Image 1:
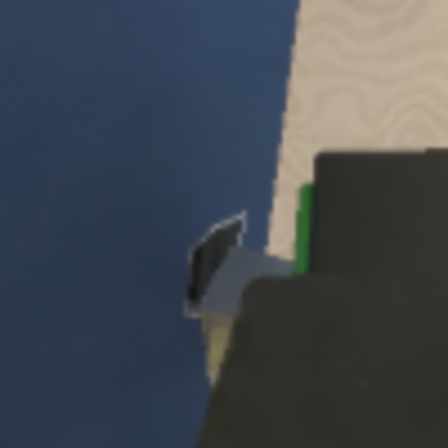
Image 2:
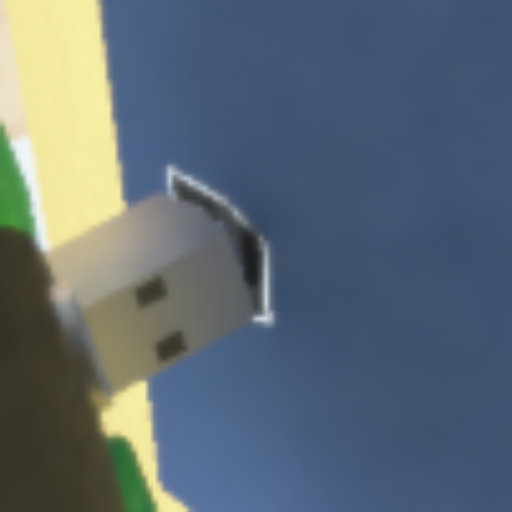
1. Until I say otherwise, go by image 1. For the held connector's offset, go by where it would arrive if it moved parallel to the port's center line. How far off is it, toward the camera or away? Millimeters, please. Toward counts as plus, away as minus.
+0.9 mm
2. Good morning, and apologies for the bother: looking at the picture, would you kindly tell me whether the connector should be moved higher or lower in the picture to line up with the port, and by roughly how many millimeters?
Higher, by 2.7 mm
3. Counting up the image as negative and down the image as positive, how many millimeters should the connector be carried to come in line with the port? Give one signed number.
-2.7 mm
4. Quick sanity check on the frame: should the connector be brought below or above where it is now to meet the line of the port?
Above
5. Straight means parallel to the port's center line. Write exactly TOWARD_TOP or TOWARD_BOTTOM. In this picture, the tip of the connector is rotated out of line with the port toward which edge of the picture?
TOWARD_BOTTOM
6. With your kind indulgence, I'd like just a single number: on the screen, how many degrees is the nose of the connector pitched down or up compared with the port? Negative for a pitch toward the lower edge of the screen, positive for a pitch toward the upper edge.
-6°
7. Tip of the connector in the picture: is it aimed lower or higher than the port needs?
lower
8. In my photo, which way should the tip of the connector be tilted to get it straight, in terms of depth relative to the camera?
Away from the camera
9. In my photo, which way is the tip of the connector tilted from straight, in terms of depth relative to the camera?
Toward the camera
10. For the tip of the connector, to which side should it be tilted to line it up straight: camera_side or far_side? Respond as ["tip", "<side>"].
["tip", "far_side"]
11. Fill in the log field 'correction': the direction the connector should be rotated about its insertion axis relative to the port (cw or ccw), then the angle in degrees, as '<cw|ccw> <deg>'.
cw 21
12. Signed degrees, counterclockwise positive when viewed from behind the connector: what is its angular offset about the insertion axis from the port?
+21
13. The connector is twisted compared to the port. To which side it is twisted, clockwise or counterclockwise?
Counterclockwise
